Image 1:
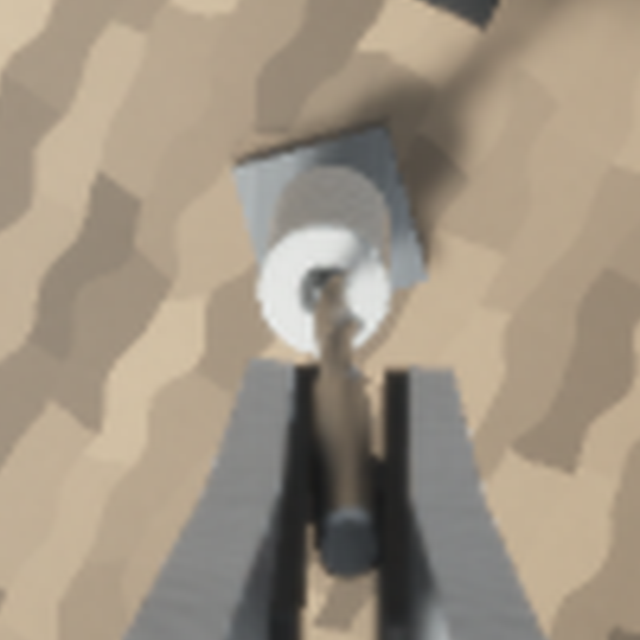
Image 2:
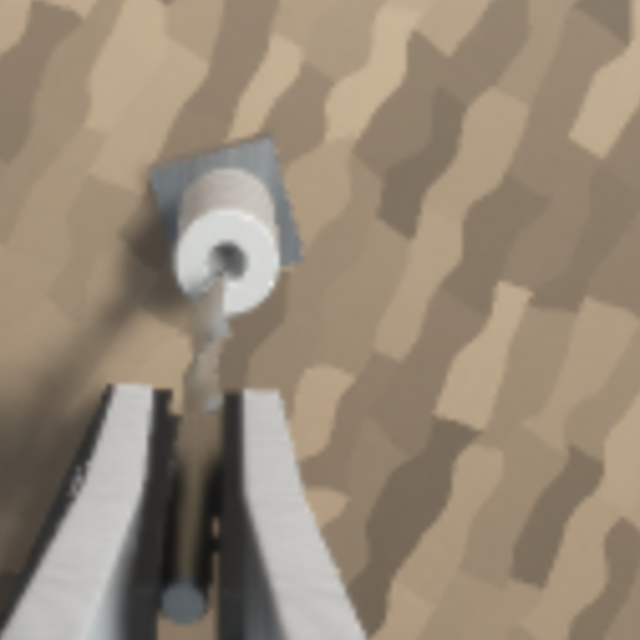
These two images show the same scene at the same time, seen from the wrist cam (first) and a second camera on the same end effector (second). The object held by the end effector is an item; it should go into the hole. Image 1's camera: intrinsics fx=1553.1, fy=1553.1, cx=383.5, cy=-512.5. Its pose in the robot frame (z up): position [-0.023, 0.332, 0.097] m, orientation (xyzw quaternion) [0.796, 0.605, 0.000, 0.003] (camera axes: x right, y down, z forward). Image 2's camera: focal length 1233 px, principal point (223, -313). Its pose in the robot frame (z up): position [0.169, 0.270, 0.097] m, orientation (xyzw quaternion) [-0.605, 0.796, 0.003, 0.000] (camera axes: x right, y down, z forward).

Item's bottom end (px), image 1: (337, 284)
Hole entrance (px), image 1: (324, 291)
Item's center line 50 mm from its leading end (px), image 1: (346, 484)
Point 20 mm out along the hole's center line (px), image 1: (317, 379)
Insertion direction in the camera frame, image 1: [0.00, -0.01, 1.00]
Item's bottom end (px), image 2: (216, 281)
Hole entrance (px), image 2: (226, 263)
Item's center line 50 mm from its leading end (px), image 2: (191, 526)
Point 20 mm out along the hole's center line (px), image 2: (226, 326)
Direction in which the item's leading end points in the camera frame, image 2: [0.06, -0.13, 0.99]
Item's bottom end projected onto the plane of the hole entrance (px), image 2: (216, 275)
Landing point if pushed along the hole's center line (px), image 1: (337, 276)

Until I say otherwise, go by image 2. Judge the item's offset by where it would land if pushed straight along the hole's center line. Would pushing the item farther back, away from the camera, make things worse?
Yes

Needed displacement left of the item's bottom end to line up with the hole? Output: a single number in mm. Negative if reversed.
-1.7

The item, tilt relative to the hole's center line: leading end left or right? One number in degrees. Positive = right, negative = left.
3

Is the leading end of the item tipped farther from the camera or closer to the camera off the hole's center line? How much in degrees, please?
Closer, 7 degrees

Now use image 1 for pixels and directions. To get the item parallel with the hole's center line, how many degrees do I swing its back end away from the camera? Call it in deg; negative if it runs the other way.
7

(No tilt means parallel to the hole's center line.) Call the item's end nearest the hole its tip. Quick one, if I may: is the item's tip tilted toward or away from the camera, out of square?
Away
